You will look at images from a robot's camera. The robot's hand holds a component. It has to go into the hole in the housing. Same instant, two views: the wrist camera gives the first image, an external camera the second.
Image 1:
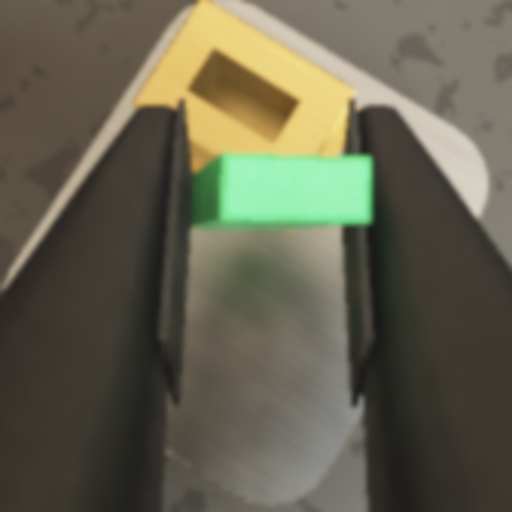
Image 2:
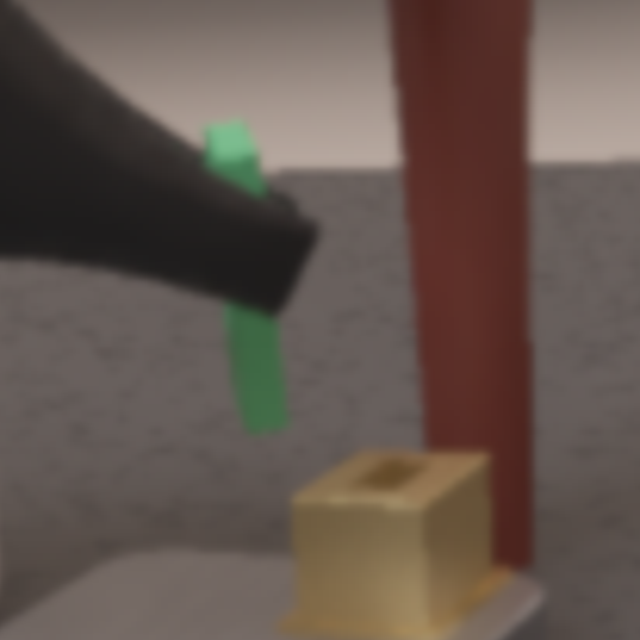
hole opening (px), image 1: (243, 95)
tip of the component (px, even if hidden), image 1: (228, 207)
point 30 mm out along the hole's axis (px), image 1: (235, 18)
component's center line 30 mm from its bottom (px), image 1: (281, 192)
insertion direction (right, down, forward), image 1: [0.01, 0.11, 0.99]
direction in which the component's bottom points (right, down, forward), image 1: [-0.18, 0.04, 0.98]
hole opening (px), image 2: (390, 475)
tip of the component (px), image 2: (260, 414)
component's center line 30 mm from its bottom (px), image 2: (235, 186)
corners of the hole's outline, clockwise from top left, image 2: (345, 487), (384, 460), (435, 463), (397, 490)
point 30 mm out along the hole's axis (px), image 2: (378, 236)
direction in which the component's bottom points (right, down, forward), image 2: [0.10, 0.93, 0.36]
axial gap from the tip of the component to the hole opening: 8.8 mm
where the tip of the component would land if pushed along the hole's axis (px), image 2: (264, 483)
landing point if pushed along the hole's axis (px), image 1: (231, 216)
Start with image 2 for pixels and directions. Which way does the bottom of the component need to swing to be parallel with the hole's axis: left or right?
left
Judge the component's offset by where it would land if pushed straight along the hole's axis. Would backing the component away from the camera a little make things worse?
No
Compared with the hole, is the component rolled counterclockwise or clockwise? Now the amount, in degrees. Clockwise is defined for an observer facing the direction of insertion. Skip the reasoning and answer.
counterclockwise, 32°
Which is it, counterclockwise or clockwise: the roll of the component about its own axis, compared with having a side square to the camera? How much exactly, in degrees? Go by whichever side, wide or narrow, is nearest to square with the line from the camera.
Can't tell exactly from this view: probably between 4° clockwise and 26° counterclockwise. A closer look or another angle would help.
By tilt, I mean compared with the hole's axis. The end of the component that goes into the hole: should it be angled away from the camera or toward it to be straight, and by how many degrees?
Toward the camera, 11°
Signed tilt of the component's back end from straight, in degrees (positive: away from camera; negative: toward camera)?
-11°
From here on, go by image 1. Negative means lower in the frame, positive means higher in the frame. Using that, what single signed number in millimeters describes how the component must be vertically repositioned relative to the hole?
+15.6 mm
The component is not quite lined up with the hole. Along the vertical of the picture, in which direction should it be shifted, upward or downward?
Upward
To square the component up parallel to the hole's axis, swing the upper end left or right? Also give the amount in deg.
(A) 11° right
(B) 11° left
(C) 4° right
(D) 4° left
B
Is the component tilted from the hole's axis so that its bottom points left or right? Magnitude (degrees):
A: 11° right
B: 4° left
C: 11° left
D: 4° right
C
